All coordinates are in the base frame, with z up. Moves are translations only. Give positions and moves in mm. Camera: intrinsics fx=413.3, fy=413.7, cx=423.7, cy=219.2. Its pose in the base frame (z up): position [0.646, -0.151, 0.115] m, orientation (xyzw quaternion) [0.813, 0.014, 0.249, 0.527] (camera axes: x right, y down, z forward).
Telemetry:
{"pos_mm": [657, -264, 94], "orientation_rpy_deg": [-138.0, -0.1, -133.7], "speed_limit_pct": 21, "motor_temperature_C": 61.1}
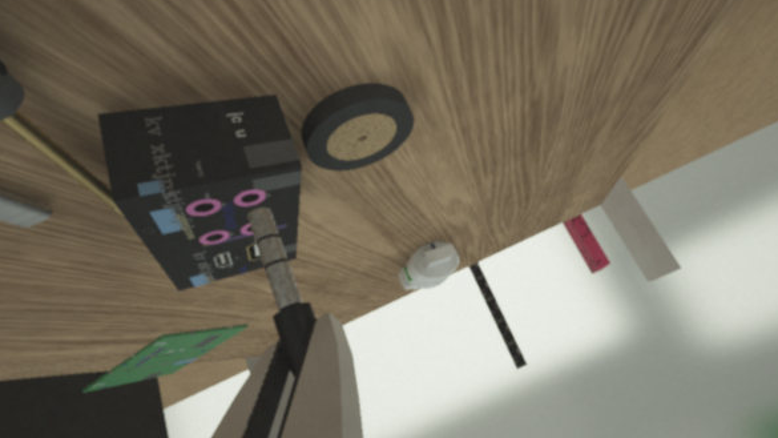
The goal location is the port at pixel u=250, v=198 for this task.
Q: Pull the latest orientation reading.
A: [-138.0, -0.1, -133.7]
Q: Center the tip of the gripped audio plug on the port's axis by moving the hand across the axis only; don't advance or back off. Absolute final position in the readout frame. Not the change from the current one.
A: [658, -298, 94]
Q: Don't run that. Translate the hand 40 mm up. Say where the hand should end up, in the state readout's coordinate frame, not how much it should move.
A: [657, -264, 134]
